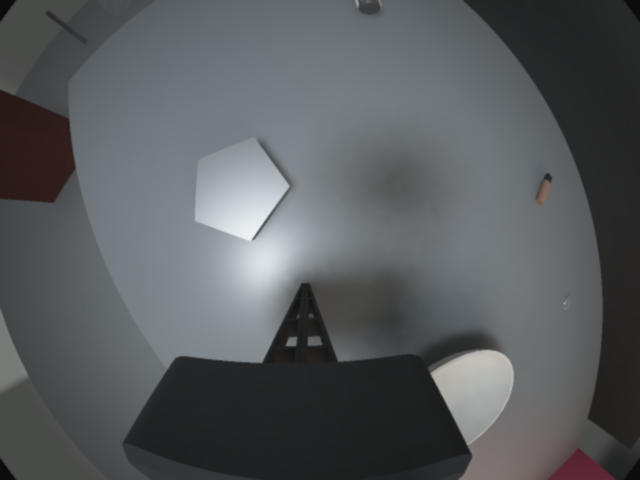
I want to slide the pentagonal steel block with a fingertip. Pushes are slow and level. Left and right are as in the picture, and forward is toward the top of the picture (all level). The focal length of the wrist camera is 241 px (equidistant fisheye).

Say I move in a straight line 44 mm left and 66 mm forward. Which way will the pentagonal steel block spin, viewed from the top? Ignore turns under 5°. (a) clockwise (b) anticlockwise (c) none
c

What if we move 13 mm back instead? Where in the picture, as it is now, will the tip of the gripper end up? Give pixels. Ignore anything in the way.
(306, 306)

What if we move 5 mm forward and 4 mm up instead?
(305, 284)

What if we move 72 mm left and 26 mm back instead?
(218, 318)

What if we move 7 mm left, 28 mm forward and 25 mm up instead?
(293, 255)

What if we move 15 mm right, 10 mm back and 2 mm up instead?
(325, 302)
